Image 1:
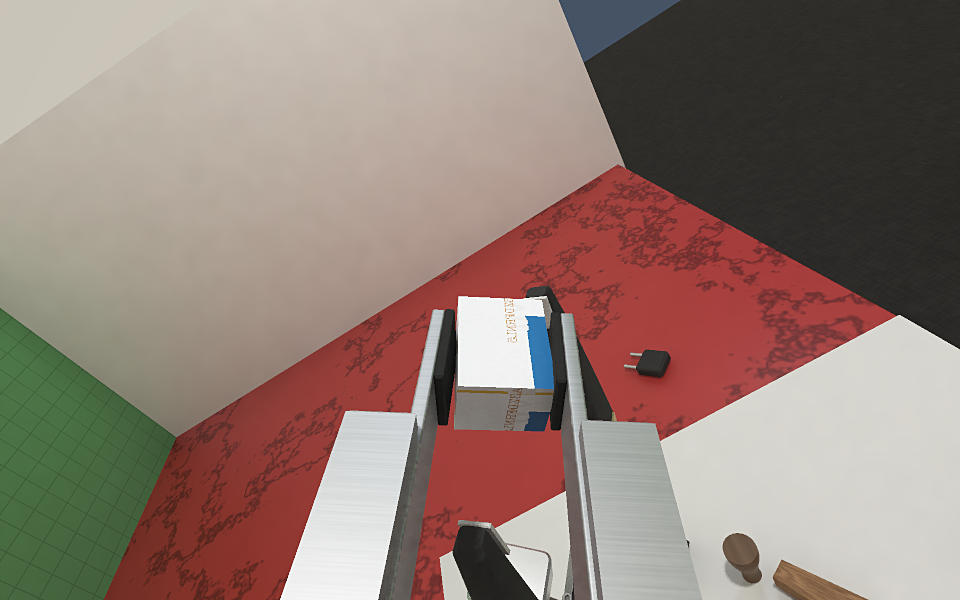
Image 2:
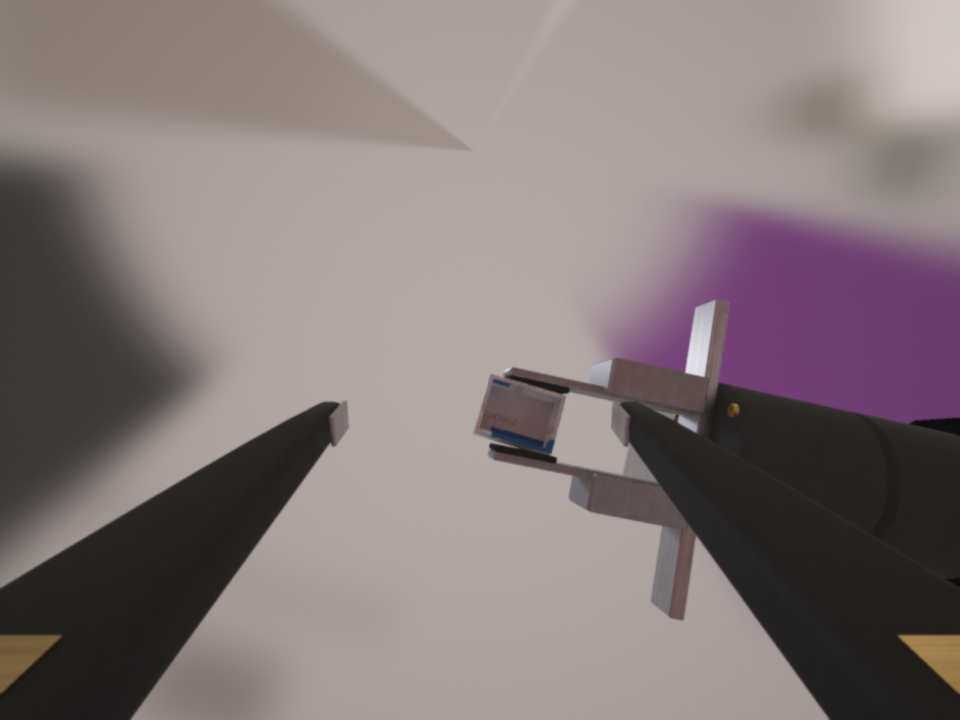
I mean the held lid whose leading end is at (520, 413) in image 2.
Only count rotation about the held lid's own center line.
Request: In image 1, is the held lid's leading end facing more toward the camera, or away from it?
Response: away
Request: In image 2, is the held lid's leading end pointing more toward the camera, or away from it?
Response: toward
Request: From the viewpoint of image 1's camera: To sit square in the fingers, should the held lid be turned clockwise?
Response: yes
